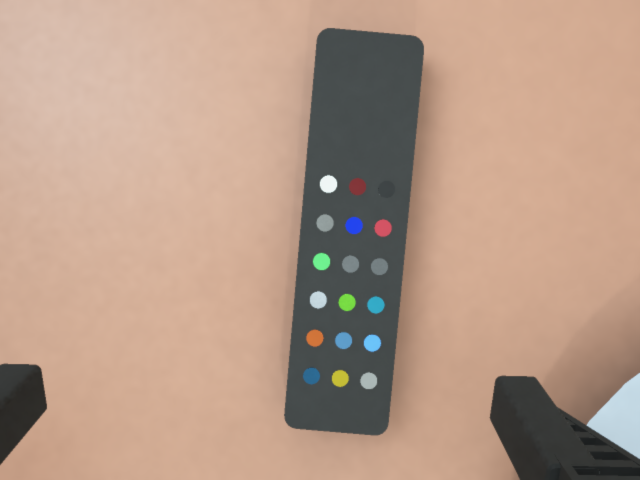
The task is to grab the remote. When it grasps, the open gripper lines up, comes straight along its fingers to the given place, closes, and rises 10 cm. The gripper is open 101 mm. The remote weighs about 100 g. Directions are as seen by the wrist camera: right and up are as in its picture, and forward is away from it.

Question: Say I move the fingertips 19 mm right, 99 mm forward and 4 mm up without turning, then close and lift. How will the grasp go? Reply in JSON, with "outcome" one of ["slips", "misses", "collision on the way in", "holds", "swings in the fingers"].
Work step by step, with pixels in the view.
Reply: Open fingertips: (217, 310) and (458, 316)
Their height above the table: 16 mm
Way in: clear.
The fingers overlap it by 3 mm from their tips.
Width at the pads: 44 mm
Once gripped, the pads press on it about 10° from head-on.
Weight: about 100 g
Center of mass: (351, 234)
The pads can hold that.
Answer: {"outcome": "holds"}

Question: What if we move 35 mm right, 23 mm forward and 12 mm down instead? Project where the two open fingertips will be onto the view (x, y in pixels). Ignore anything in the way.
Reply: (219, 408) and (590, 416)

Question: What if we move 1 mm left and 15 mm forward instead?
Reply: (74, 370) and (468, 379)

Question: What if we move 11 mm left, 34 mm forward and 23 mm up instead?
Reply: (69, 275) and (414, 283)

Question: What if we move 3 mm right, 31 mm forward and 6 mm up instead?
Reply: (113, 335) and (466, 344)
